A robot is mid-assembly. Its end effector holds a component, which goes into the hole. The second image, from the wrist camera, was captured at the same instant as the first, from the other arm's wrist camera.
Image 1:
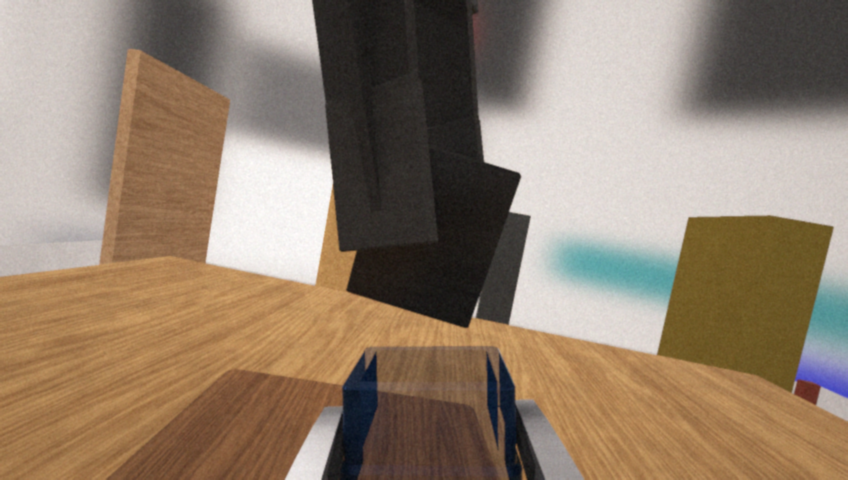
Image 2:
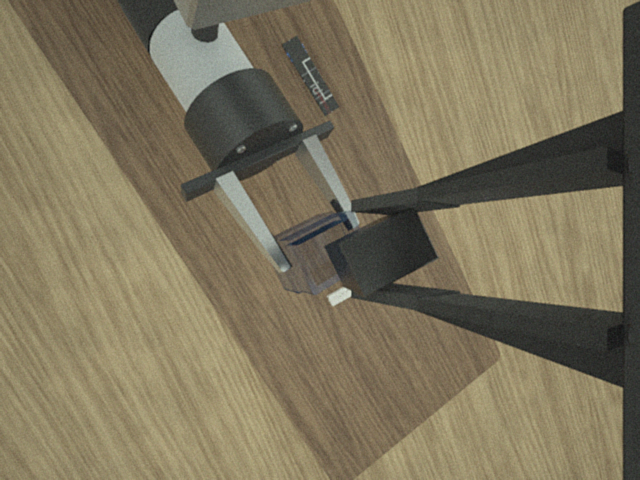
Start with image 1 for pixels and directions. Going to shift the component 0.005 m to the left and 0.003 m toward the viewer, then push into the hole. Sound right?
No. That move goes the wrong way. Swing the component's tail end 17° to the left and 11° away from the viewer, pivoting on its leading end. Shift the component 0.005 m to the right and 0.003 m toward the viewer. Then slide it straight in.

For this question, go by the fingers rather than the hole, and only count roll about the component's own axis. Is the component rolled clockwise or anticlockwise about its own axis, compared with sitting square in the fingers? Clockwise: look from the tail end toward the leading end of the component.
anticlockwise

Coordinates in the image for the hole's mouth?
[429, 364]

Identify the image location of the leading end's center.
[410, 295]

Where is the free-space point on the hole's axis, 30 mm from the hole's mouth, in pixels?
[427, 261]

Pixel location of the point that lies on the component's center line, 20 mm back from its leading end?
[430, 232]

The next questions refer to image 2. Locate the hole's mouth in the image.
[333, 251]

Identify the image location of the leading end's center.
[362, 251]

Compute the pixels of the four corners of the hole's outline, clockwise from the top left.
[298, 245], [349, 218], [365, 257], [316, 286]

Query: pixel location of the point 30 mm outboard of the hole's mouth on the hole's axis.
[365, 251]

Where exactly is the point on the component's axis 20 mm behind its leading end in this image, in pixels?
[373, 251]

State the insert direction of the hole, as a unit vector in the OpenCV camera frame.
[-0.46, 0.00, 0.89]

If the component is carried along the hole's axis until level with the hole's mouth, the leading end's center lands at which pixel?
[342, 251]

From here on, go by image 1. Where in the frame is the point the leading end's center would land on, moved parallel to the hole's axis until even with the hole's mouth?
[412, 360]
